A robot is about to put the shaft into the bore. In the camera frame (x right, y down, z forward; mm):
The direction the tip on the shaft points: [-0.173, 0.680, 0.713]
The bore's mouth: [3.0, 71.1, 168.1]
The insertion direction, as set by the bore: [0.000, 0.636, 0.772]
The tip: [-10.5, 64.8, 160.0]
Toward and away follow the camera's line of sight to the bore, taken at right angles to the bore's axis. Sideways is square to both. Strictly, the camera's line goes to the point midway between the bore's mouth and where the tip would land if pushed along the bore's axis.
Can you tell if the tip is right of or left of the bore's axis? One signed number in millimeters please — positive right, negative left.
-13.5

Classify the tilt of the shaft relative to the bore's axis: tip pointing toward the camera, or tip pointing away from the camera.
toward

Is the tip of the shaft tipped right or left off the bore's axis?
left
